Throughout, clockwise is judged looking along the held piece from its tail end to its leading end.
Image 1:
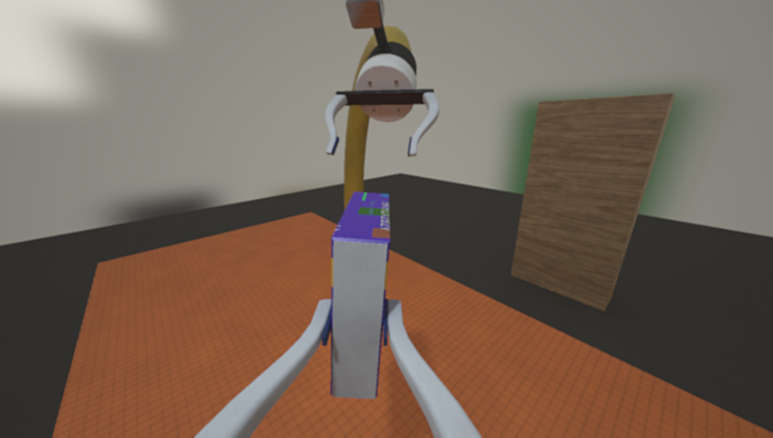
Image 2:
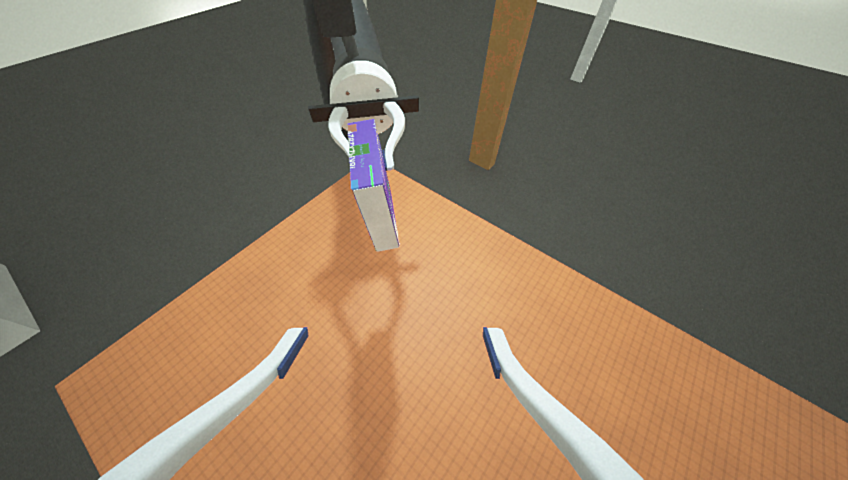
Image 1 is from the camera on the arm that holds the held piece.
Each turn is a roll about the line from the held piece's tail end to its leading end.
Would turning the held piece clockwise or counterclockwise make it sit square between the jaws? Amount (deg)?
Counterclockwise, 4°

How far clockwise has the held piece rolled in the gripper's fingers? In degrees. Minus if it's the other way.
4
